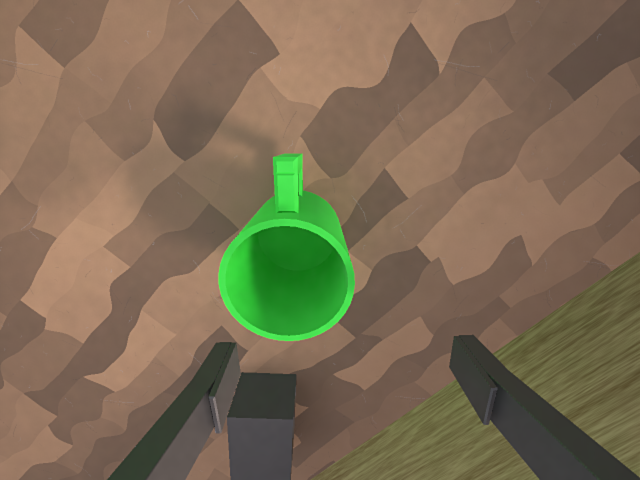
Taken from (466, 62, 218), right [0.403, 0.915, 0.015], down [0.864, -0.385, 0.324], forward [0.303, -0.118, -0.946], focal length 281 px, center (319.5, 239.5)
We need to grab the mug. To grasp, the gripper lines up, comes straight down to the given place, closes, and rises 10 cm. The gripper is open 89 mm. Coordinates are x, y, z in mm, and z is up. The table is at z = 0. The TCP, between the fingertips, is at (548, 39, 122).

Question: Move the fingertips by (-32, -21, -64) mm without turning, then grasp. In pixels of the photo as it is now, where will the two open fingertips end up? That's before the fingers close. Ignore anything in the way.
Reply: (208, 254) and (355, 250)

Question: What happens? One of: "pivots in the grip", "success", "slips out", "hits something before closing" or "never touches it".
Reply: success

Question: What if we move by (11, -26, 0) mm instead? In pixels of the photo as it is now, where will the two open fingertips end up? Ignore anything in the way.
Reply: (198, 395) and (399, 388)

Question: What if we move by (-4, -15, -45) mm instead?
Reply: (233, 304) and (388, 299)
